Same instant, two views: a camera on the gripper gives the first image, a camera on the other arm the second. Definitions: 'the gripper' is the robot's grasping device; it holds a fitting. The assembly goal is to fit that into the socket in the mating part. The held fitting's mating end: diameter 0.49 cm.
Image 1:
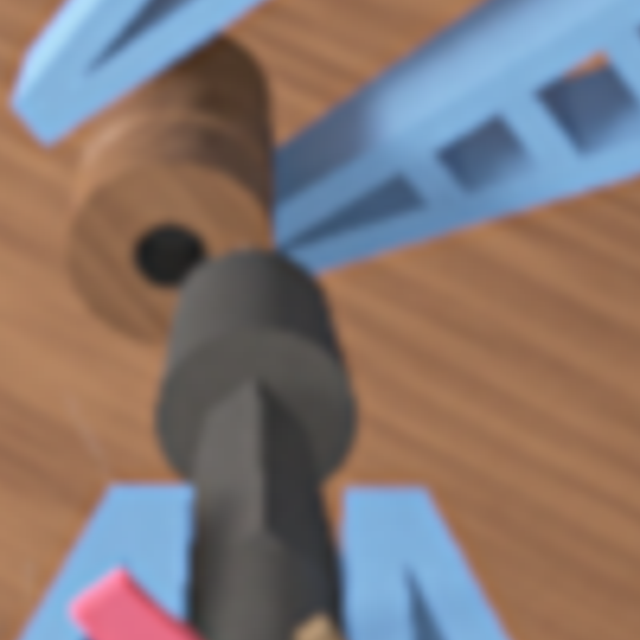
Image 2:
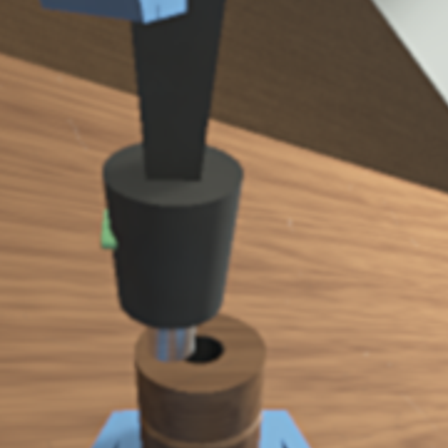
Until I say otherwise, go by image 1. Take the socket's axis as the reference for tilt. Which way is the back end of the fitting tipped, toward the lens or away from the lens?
Toward the lens

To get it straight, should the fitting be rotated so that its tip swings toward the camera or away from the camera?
Toward the camera

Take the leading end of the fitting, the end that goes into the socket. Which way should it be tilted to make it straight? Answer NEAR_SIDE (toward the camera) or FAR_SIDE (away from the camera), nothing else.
NEAR_SIDE

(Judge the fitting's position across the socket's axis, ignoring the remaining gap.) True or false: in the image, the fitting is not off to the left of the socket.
True

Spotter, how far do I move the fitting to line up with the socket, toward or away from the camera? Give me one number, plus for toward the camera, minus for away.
-1 mm

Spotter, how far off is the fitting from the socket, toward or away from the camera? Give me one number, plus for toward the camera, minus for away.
+1 mm

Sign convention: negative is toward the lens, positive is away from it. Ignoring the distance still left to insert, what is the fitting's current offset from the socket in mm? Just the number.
-1
